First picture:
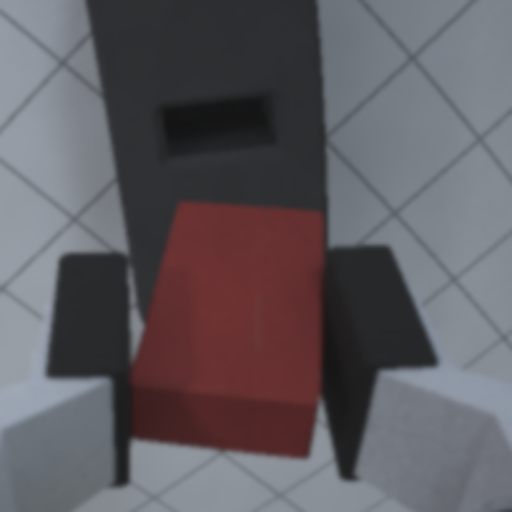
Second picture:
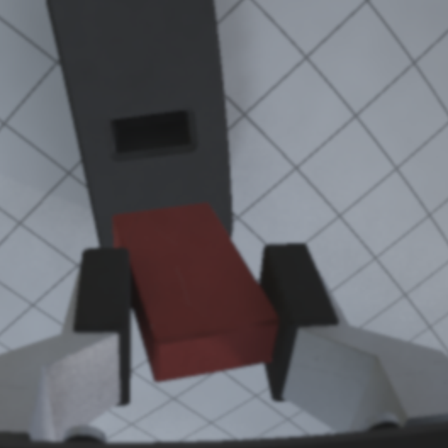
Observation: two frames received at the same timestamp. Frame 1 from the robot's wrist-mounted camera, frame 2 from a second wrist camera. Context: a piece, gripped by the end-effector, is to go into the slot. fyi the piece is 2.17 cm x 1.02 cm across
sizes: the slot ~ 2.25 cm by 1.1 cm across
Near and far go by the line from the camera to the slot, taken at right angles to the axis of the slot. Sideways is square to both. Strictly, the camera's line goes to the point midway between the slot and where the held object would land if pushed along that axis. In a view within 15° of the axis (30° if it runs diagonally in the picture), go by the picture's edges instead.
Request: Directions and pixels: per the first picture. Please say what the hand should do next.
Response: Swing the piece's back end 11° right, pivoting on its tip. Turn it 6° counterclockwise, as seen from its back end. Move the piece 1 mm left and 2 mm away from the camera. Then push it straight in.
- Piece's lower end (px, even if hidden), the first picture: [249, 233]
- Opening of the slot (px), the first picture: [220, 130]
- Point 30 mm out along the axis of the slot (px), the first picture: [238, 203]
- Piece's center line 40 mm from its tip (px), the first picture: [221, 419]
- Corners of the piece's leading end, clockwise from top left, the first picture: [183, 203], [318, 213], [313, 263], [183, 252]
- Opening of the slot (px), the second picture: [151, 134]
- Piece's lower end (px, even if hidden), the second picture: [160, 226]
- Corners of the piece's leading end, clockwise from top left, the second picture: [115, 215], [205, 203], [203, 237], [116, 249]
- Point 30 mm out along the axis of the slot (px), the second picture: [157, 185]
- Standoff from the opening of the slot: 44 mm
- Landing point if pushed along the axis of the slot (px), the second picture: [151, 142]
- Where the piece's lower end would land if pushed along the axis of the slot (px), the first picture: [220, 118]
